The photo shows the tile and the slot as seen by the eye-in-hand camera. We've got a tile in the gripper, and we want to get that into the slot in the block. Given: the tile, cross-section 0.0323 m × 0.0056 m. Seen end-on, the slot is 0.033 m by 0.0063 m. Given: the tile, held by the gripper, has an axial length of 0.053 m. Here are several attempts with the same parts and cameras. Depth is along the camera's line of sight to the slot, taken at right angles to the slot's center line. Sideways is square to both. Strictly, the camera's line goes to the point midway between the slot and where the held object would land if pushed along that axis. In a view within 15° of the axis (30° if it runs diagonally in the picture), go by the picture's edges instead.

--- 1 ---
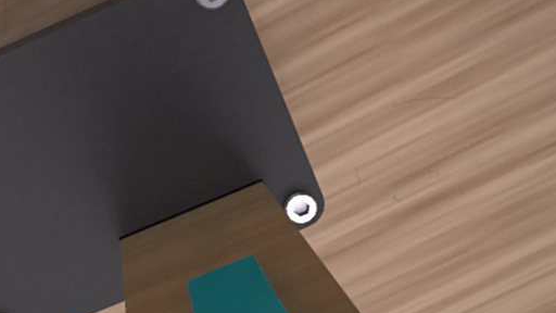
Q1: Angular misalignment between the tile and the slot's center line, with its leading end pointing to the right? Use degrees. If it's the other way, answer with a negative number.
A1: 0
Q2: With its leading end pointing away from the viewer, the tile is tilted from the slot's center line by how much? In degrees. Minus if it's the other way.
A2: 0
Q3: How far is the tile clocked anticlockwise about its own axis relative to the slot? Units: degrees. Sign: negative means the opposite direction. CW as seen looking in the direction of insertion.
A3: 0
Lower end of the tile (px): (195, 222)

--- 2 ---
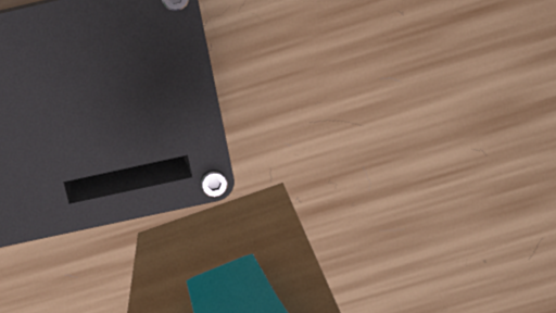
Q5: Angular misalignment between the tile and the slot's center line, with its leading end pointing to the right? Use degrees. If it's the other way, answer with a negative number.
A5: 8
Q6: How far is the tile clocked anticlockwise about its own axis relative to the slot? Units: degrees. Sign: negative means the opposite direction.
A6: 11
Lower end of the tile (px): (213, 219)

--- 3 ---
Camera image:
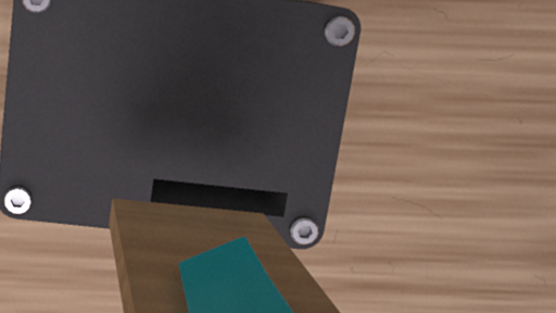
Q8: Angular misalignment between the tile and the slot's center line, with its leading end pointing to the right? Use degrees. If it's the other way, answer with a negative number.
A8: -3
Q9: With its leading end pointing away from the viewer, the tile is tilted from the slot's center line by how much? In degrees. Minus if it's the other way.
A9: -2
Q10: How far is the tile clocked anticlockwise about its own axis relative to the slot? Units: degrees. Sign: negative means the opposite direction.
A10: -1
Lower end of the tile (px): (186, 218)

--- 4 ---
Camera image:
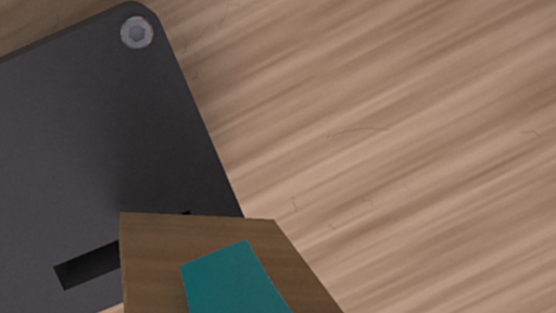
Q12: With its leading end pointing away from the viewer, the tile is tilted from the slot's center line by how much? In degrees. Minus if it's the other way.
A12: 2
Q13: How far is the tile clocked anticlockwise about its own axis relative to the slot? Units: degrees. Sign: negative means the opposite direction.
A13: -27
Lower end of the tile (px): (195, 228)
